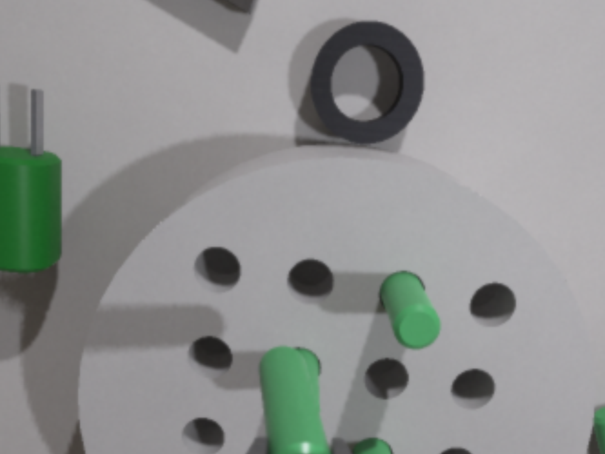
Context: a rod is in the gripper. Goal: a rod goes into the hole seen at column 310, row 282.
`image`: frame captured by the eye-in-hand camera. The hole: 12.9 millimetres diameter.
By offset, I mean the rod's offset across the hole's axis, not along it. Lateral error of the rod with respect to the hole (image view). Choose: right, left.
Left

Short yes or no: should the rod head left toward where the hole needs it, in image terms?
No

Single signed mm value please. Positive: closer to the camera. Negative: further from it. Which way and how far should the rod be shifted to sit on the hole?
12.5

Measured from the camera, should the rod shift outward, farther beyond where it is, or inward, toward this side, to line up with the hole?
Inward

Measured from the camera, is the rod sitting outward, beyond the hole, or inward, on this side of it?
Outward

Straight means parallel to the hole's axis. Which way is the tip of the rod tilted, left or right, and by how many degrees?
Left, 6 degrees

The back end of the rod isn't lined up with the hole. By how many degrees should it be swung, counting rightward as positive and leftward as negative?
-6°
